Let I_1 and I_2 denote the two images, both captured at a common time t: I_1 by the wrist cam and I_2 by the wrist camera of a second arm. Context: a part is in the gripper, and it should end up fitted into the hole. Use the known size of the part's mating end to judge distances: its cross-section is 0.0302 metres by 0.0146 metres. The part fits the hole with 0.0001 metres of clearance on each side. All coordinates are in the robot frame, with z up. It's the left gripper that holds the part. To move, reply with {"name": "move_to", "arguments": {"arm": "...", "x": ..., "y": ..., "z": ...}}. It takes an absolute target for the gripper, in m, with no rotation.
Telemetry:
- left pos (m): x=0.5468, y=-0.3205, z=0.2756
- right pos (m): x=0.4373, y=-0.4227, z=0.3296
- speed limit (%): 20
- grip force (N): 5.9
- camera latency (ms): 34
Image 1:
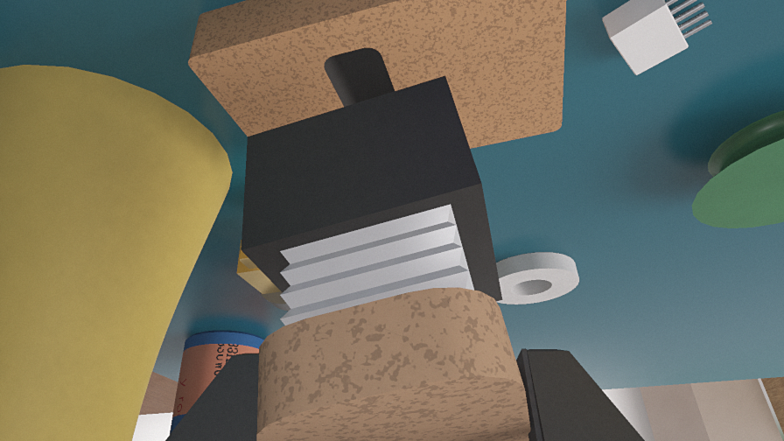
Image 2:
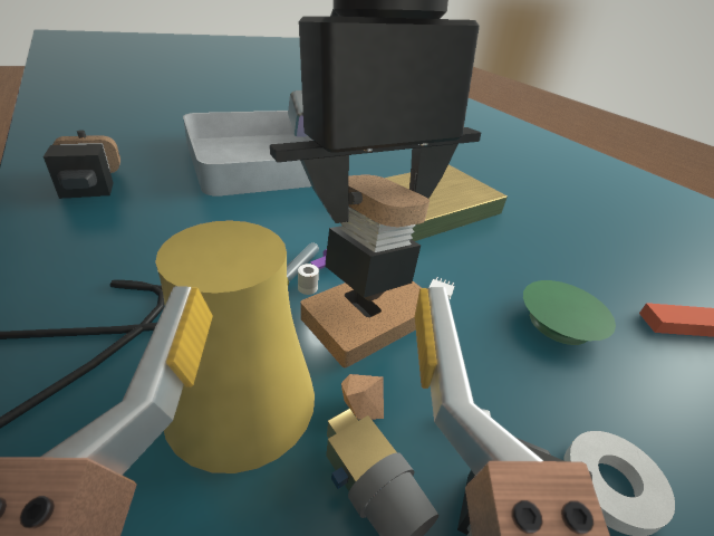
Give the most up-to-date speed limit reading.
20%

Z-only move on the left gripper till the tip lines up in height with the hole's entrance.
{"name": "move_to", "arguments": {"arm": "left", "x": 0.5468, "y": -0.3205, "z": 0.2639}}
